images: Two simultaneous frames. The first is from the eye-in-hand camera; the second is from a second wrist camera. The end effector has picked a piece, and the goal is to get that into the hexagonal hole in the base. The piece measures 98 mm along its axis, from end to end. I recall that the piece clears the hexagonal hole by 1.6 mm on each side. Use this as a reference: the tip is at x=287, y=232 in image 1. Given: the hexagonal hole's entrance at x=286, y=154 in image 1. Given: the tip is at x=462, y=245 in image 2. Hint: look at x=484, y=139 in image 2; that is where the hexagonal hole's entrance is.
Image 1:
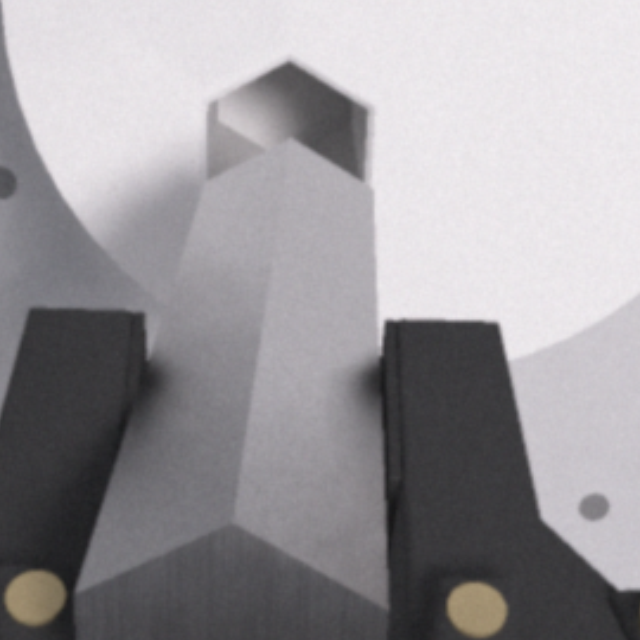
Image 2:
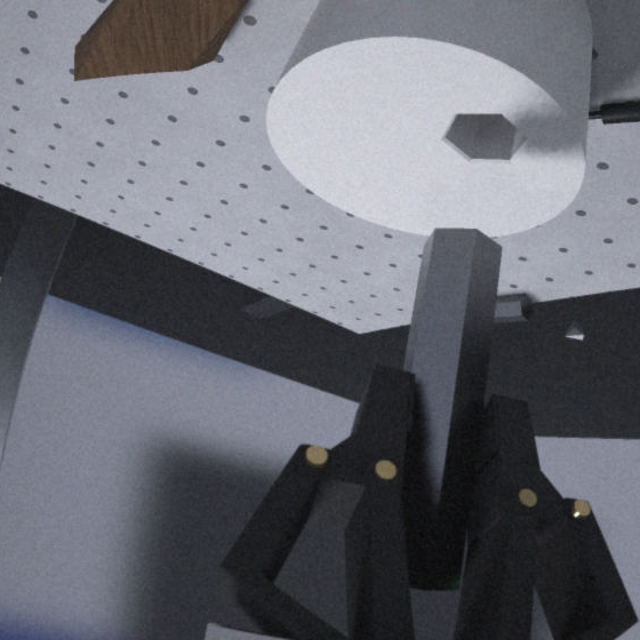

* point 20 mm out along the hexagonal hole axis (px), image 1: x=286, y=192
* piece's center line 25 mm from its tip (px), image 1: x=278, y=301
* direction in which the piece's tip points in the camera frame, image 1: [0.04, -0.41, 0.91]
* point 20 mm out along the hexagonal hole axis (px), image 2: x=475, y=186
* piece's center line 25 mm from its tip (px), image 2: x=451, y=322
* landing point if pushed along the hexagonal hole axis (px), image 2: x=483, y=141
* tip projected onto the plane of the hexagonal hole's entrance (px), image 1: x=287, y=146

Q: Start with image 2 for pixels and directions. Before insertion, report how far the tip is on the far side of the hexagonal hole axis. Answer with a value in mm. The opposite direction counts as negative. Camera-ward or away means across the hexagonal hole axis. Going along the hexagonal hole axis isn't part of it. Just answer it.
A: 1.2

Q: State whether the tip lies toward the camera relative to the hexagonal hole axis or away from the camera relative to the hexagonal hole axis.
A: away

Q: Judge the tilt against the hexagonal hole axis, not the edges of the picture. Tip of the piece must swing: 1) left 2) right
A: 2

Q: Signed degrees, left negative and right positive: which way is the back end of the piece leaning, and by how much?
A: +2°
